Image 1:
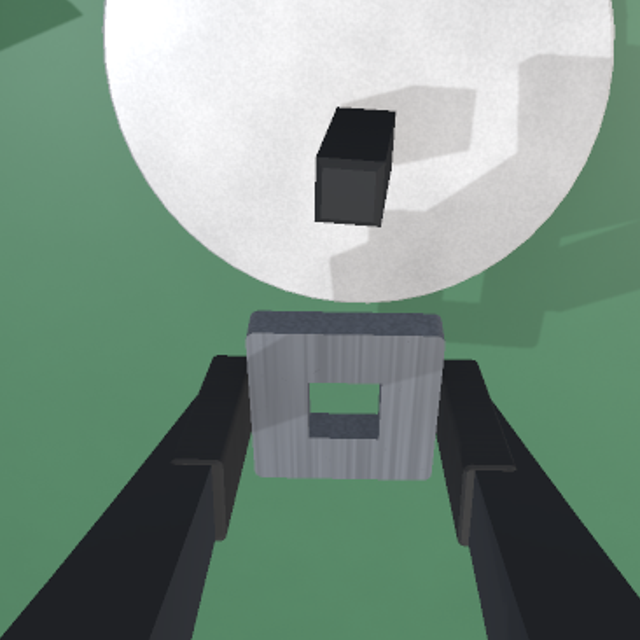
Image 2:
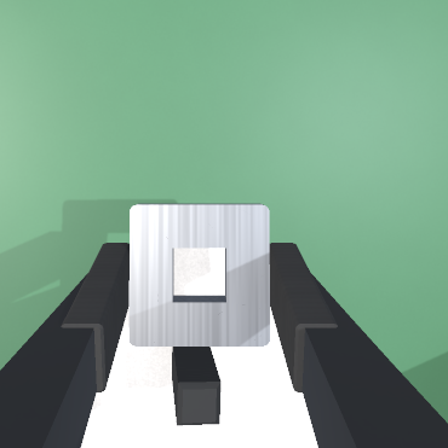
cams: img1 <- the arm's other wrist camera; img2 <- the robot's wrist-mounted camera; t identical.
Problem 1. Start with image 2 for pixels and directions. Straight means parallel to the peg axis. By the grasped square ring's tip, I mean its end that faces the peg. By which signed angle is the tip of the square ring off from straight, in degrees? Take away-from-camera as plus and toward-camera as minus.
+5.0°
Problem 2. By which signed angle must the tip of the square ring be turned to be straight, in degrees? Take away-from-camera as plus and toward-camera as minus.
-5.0°
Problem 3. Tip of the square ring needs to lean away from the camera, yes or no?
No
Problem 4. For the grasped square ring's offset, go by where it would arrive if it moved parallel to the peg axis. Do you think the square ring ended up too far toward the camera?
Yes
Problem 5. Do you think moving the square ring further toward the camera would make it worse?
Yes
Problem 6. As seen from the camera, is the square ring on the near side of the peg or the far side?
near
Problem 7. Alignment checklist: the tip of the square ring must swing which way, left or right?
left
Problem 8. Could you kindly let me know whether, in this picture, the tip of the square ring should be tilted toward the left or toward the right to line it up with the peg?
The tip should be tilted toward the left.
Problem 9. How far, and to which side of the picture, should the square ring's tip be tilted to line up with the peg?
4.7° to the left
